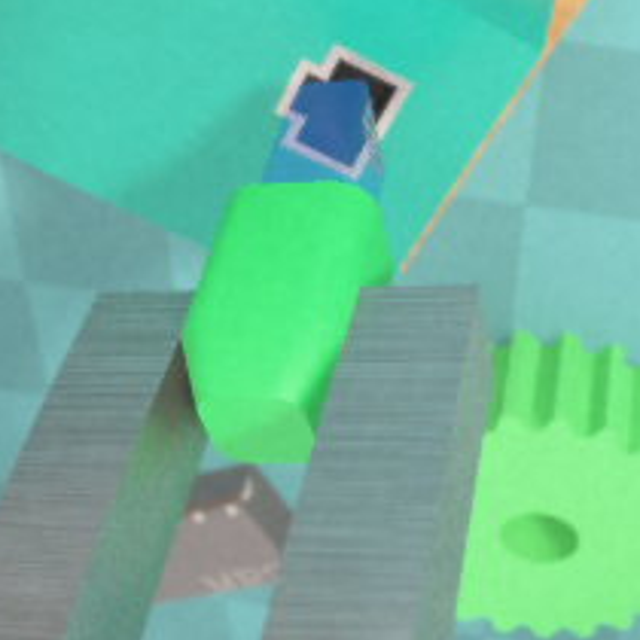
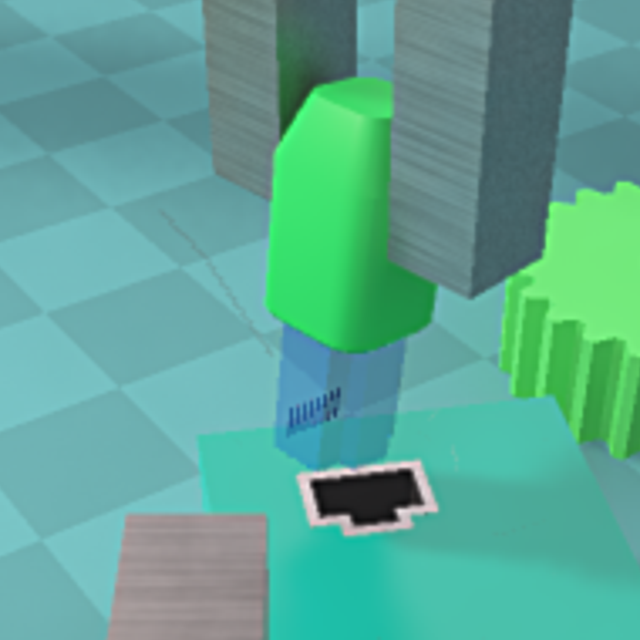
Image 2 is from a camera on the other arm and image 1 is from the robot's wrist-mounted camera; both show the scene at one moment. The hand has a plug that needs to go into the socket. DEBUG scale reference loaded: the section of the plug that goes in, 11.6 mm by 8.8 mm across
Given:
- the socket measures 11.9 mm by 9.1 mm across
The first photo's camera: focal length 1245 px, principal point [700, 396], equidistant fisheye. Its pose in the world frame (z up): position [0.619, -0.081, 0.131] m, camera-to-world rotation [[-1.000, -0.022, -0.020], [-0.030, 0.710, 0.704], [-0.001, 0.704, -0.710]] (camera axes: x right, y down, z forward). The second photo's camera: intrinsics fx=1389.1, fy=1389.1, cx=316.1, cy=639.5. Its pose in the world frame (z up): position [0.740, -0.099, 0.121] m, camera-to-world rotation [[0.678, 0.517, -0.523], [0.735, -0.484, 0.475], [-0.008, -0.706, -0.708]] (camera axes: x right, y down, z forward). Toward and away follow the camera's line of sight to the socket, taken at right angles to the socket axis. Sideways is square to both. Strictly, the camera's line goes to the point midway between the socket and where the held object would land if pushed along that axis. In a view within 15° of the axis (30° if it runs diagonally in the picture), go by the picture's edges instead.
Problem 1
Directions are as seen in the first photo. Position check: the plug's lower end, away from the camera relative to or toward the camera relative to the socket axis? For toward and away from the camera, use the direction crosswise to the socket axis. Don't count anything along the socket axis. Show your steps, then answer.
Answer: The first photo: tip at [344, 126], socket at [345, 114]
The second photo: tip at [333, 443], socket at [366, 492]
Let g be the gap along the axis, d the offset away from the first photo's camera, and s the offset to the right in the first photo
s ≈ 0.4 mm
In the first photo it looks 1.1 mm out along the axis: 0.57 g + 0.82 d = 1.1
In the second photo it looks -3.6 mm across the axis (right is positive): 0.95 d - 0.3 s = -3.6
Solving: g = 7.2 mm, d = -3.7 mm
Final answer: toward

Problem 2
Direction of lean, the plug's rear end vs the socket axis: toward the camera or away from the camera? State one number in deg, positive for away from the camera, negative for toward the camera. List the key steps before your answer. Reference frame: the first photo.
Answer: Tip at [344, 126]
30 mm back along its center line: [275, 365]
If it were straight, that would be at [263, 330]
The difference has a component of 30.4 px away from the camera
At about 8.58 px/mm, that's 30.4 / 8.58 = 3.5 mm
Its rear end leans asin(3.5 / 30) = 7° that way, so its tip points toward the camera
Final answer: 7

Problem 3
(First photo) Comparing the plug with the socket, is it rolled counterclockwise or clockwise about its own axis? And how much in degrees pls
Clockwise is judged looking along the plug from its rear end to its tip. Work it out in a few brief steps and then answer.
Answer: Across its tip, its midline runs from [302, 128] to [387, 124]
Matched to the socket, that would run from [304, 108] to [384, 144]
So it's rolled about 34° counterclockwise
Final answer: counterclockwise, 34°

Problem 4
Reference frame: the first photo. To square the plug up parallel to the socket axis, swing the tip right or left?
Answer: right
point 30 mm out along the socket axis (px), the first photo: [269, 301]
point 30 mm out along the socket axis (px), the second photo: [371, 248]
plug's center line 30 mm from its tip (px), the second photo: [364, 168]
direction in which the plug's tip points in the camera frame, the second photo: [-0.09, 0.77, 0.64]
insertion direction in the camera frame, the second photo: [0.01, 0.71, 0.71]
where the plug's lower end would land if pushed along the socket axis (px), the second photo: [333, 496]
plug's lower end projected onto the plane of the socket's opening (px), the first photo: [360, 88]
